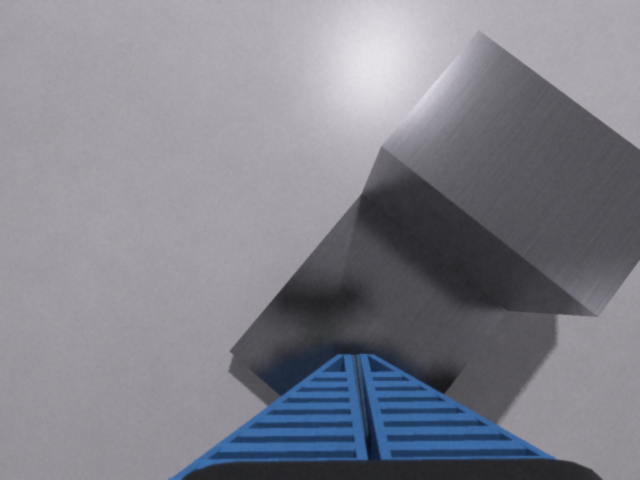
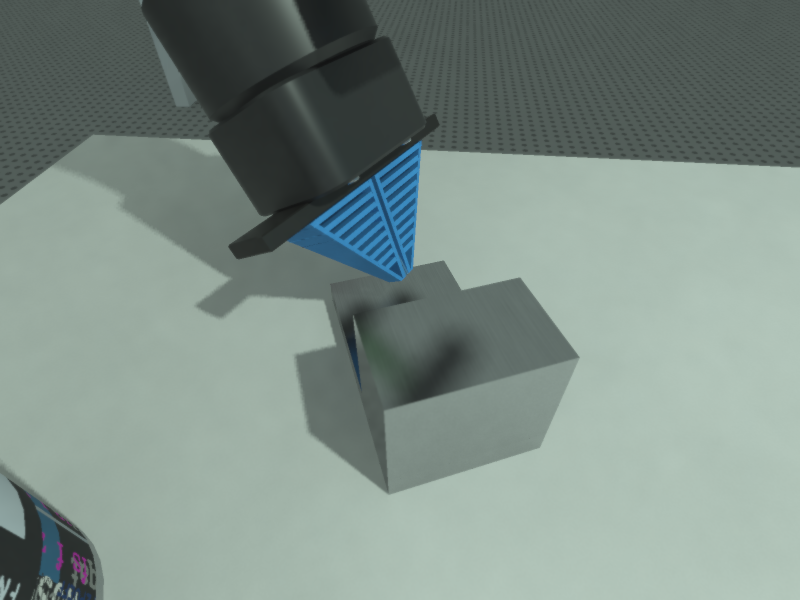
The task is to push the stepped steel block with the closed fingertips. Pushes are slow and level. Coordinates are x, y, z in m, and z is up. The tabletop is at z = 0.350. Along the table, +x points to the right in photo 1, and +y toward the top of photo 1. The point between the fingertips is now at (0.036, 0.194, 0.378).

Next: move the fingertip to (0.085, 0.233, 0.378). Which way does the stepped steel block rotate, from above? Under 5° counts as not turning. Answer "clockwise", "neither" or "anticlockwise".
anticlockwise

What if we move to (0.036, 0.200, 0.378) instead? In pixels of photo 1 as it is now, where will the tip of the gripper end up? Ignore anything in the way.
(354, 341)
